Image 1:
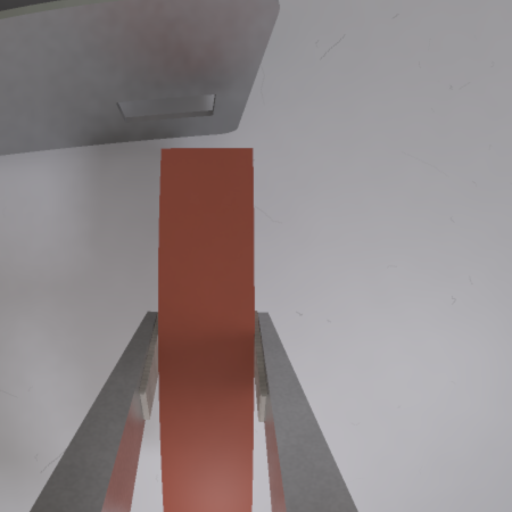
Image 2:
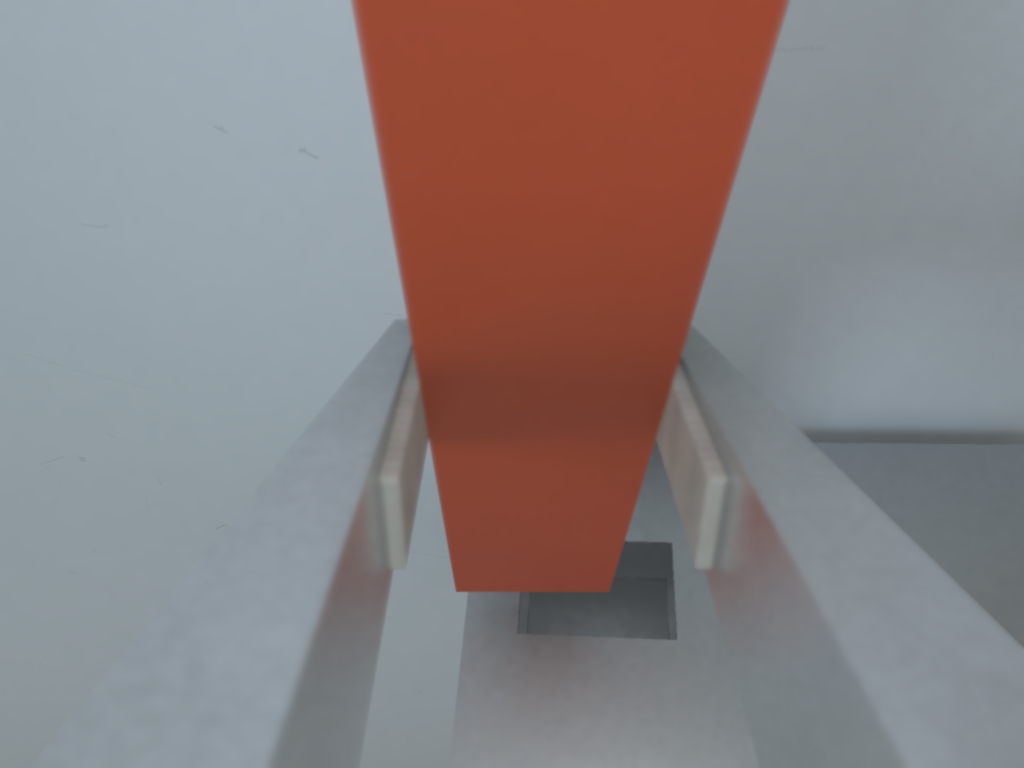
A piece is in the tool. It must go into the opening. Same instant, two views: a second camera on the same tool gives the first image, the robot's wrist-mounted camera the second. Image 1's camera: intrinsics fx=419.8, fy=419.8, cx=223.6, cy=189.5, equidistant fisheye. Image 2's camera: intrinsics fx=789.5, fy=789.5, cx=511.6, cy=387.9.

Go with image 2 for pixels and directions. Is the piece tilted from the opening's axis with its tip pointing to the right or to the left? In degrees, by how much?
5.3° left

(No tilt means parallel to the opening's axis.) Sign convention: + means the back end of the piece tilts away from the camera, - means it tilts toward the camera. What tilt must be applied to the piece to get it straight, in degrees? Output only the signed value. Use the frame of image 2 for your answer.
+3.0

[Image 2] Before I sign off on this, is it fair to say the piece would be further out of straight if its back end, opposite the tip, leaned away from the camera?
No

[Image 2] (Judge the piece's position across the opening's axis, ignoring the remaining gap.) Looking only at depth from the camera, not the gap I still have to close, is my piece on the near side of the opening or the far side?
It's on the far side.

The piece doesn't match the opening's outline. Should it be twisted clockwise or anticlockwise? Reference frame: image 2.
clockwise
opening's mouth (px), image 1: [167, 109]
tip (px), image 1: [207, 155]
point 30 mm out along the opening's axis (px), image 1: [175, 222]
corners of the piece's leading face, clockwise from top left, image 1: [161, 148], [253, 148], [249, 162], [168, 162]
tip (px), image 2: [531, 547]
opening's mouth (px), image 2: [596, 586]
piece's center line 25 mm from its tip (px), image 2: [536, 470]
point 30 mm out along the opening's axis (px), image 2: [594, 499]
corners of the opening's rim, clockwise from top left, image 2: [523, 538], [672, 542], [677, 640], [517, 633]
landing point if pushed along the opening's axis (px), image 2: [538, 581]
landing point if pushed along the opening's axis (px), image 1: [203, 107]
